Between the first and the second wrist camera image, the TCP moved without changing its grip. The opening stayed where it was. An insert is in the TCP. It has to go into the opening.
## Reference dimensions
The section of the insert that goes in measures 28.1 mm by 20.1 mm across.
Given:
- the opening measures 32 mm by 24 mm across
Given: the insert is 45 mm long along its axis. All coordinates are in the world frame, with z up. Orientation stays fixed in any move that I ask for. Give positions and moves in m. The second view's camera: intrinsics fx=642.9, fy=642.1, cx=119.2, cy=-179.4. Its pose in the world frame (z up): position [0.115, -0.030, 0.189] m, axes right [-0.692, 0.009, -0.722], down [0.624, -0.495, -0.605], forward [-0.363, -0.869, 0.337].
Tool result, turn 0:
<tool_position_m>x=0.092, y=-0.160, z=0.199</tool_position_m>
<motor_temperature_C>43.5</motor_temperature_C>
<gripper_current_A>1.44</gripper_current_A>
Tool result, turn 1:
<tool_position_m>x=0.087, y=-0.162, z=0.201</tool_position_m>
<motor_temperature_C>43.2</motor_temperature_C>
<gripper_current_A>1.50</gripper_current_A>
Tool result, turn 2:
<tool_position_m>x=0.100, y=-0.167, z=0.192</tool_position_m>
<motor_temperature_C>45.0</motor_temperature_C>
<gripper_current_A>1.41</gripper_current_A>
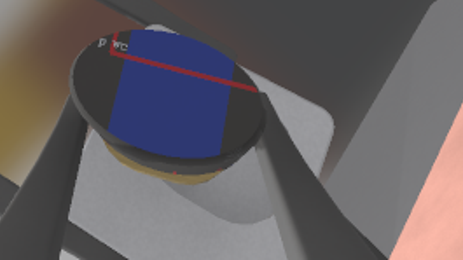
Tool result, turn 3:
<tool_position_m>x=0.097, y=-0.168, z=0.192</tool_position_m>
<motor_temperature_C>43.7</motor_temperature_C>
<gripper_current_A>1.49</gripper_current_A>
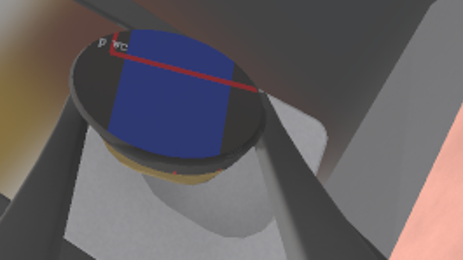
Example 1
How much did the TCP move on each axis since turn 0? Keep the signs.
x=0.005, y=-0.008, z=-0.007
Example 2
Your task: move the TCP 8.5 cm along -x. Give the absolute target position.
x=0.012, y=-0.168, z=0.192
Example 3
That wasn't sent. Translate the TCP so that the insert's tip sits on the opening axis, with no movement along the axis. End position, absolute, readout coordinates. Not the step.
x=0.095, y=-0.167, z=0.181
